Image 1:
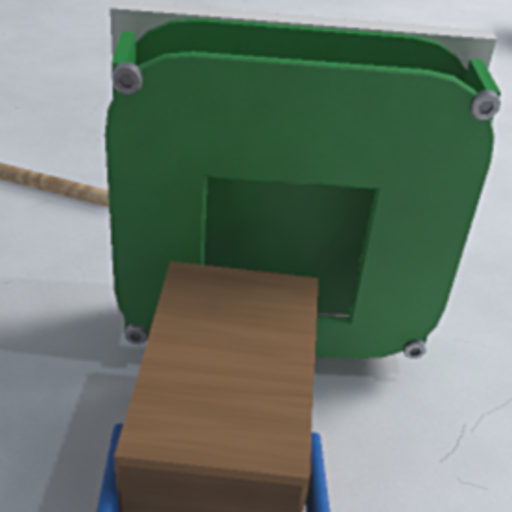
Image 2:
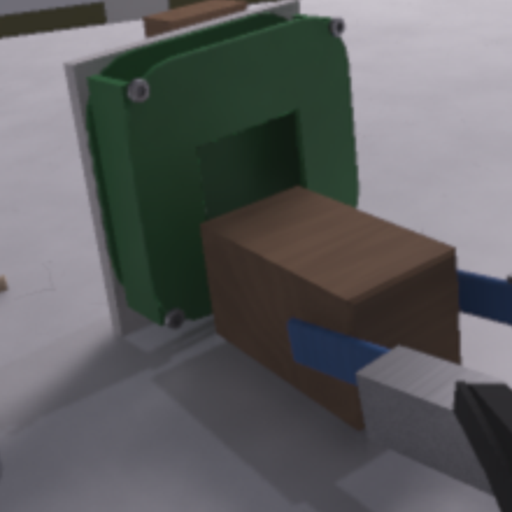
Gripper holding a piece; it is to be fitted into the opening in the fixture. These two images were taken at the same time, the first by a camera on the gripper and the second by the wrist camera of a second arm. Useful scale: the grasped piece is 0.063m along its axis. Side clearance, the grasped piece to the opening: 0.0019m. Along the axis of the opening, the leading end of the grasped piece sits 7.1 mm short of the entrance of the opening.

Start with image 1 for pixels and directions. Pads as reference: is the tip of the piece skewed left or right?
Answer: right
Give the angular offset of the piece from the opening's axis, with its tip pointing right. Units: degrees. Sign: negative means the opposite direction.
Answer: +5
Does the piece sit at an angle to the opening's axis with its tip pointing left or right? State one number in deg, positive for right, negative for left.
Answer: +5
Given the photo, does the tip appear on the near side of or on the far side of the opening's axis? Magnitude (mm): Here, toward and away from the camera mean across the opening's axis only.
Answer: far side, 15.6 mm
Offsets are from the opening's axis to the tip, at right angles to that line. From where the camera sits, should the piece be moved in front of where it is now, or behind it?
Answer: in front
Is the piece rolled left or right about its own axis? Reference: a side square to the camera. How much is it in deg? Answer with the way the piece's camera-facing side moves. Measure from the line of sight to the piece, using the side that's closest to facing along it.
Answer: left, 3°
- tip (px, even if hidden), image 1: (239, 324)
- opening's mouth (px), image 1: (283, 255)
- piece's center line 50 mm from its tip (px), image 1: (216, 477)
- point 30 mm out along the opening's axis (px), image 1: (288, 335)
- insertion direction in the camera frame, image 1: [-0.01, -0.69, 0.73]
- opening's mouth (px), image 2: (257, 189)
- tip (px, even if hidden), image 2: (255, 257)
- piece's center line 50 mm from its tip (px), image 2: (372, 319)
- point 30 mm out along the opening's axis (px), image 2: (329, 214)
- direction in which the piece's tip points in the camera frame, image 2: [-0.54, -0.20, 0.82]
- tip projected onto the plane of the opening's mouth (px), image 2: (239, 251)
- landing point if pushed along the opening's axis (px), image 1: (240, 307)
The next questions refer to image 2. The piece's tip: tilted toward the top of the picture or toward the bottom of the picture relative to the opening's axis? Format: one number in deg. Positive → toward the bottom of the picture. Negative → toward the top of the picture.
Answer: -3
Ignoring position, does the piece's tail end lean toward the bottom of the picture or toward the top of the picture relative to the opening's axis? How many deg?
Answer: down, 3°
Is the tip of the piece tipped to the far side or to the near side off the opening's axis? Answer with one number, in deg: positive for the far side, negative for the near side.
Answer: +4
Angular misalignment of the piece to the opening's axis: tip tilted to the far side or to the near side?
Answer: far side
